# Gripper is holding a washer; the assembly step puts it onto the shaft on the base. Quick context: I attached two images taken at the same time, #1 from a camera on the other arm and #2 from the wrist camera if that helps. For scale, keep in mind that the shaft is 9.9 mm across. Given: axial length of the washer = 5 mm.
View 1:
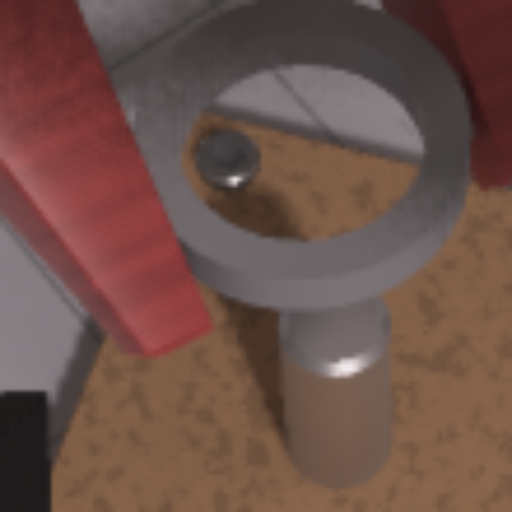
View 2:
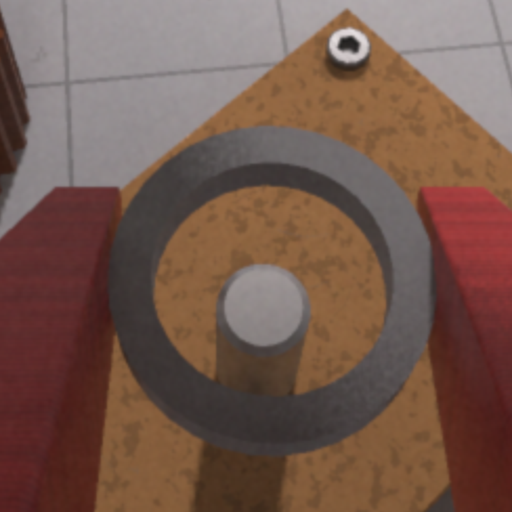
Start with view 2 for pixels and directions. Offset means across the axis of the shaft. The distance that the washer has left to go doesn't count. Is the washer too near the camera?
Yes
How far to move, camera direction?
5 mm away from the camera.
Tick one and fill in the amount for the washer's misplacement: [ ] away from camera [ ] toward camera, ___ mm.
Toward camera, 5 mm
